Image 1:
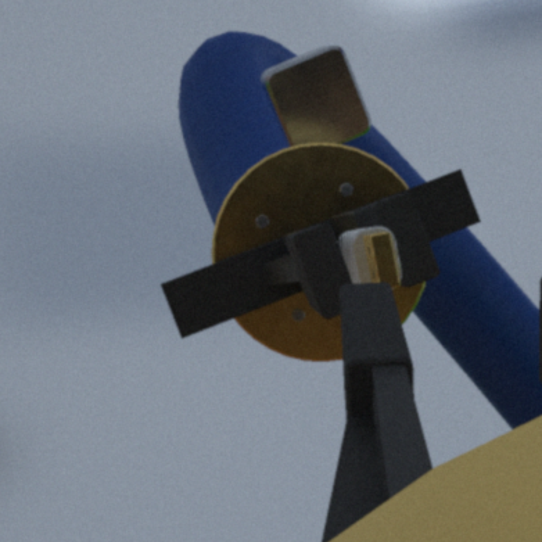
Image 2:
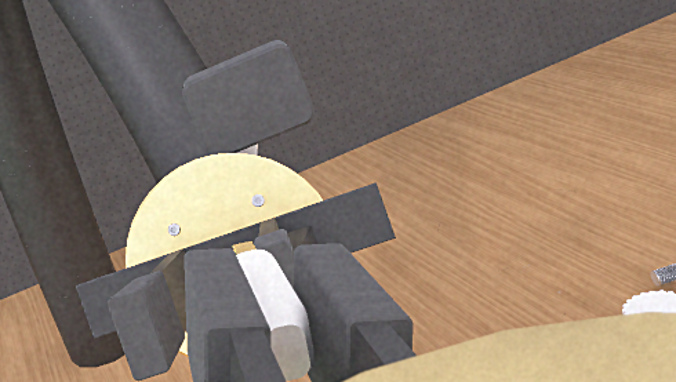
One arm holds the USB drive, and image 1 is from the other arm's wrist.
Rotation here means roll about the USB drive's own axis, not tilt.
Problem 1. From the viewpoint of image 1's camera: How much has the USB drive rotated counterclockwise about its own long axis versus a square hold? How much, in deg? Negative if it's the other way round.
-10

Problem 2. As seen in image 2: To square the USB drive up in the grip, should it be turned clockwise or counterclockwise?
clockwise
